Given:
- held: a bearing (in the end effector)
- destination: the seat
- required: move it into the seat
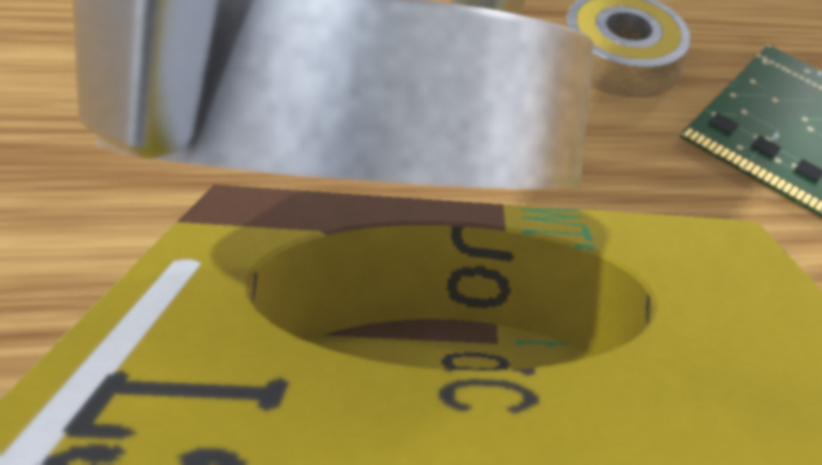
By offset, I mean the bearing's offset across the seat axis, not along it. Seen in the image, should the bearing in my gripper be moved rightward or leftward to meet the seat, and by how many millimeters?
Rightward, 10.1 mm
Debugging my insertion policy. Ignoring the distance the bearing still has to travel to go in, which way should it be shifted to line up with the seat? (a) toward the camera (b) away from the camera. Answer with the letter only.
b
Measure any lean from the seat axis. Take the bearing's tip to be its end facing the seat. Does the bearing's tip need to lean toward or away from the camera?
It needs to lean away from the camera.
